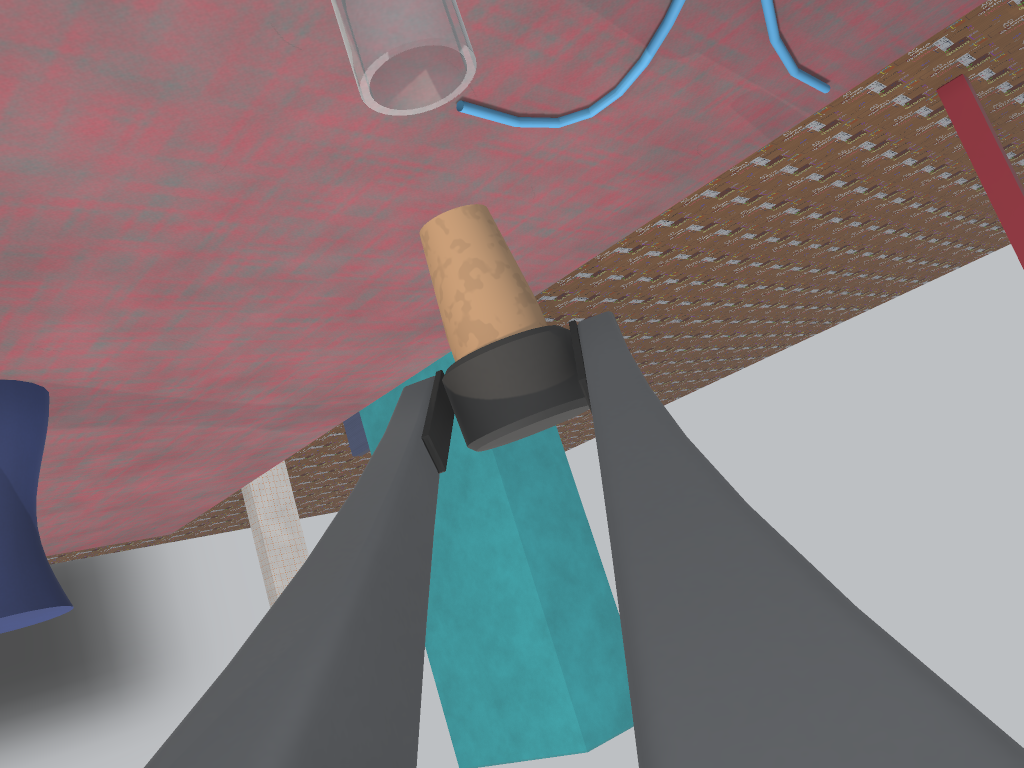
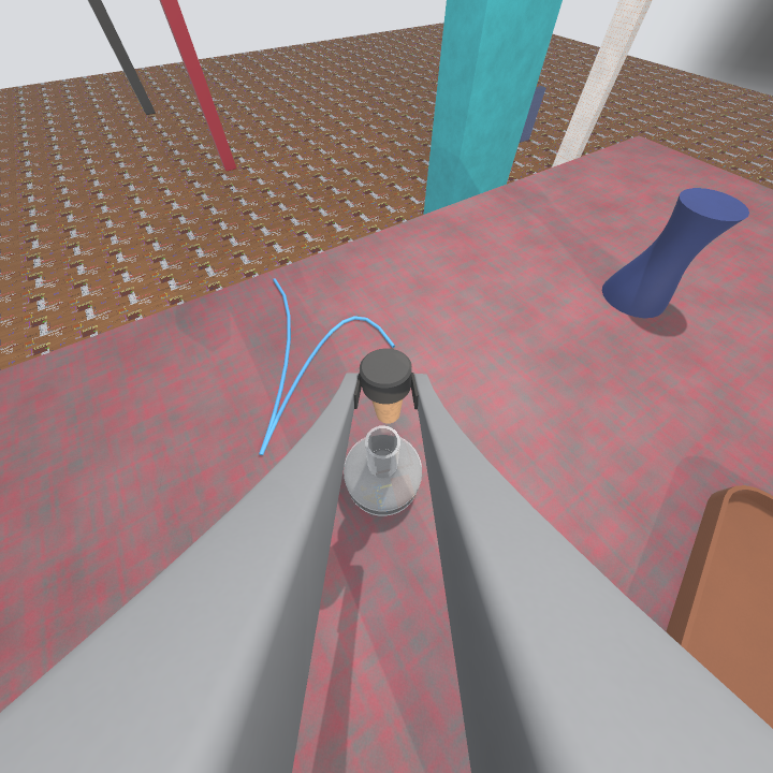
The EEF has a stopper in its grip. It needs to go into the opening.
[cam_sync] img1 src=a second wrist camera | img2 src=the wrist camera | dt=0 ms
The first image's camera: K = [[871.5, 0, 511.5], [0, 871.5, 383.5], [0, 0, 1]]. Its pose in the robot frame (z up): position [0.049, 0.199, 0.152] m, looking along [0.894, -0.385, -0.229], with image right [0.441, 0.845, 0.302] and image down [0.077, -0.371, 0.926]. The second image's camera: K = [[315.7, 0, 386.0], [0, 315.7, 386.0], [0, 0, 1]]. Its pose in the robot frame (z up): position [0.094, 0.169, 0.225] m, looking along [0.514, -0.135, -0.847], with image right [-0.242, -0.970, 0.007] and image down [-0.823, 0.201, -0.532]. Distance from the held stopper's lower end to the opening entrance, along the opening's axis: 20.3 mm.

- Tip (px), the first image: (453, 222)
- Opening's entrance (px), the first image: (418, 79)
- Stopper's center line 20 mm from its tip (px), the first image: (503, 348)
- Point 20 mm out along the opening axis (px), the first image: (458, 200)
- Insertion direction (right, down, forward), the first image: [-0.30, -0.93, 0.23]
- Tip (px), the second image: (388, 413)
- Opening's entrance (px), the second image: (382, 441)
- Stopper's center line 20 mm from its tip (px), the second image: (386, 385)
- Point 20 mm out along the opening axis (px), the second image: (382, 424)
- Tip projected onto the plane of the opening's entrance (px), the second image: (387, 431)
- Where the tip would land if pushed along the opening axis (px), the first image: (415, 103)

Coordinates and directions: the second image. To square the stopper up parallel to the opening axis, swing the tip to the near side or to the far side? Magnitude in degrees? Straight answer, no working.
6 degrees to the far side

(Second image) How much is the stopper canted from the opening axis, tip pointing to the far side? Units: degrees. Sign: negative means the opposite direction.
-6

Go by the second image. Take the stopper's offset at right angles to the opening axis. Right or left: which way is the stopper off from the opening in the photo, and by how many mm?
Right, 2.4 mm

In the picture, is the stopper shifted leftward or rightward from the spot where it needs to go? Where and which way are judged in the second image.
It's shifted rightward.

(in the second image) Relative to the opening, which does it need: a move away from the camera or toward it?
toward

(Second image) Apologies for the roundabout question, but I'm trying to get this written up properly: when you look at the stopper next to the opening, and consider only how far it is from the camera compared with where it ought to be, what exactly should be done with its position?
Move it closer to the camera

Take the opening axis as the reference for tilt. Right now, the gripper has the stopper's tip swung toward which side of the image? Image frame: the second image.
Right
